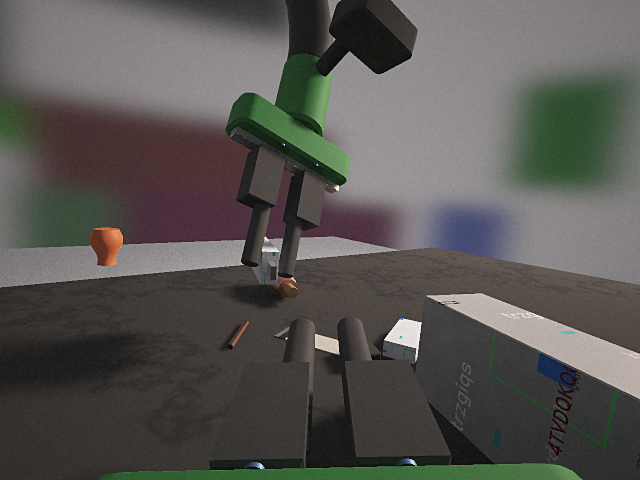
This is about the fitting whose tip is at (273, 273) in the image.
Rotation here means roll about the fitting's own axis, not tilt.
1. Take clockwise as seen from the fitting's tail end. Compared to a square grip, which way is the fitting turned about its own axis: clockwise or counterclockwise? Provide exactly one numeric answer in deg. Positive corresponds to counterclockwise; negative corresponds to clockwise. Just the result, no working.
-22
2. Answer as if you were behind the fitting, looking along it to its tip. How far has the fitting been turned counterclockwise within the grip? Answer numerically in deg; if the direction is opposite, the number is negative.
-22
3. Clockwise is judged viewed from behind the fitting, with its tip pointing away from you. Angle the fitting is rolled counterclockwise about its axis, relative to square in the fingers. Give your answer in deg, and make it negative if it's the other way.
-22
